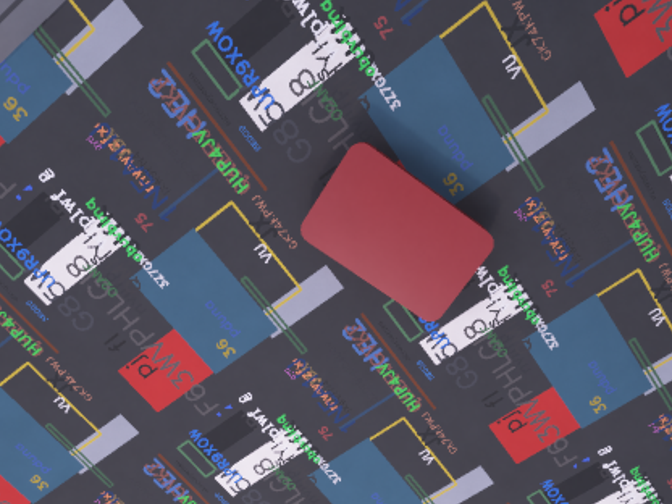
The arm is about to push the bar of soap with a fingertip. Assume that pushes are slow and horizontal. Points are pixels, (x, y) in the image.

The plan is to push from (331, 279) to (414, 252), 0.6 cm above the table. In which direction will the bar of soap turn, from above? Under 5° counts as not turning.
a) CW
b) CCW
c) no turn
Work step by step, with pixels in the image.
In the image, it goes mostly right.
The center of mass is at (397, 232).
The push's line passes below the center of mass.
Pushing right, below the center of mass, turns it counterclockwise.
Answer: b
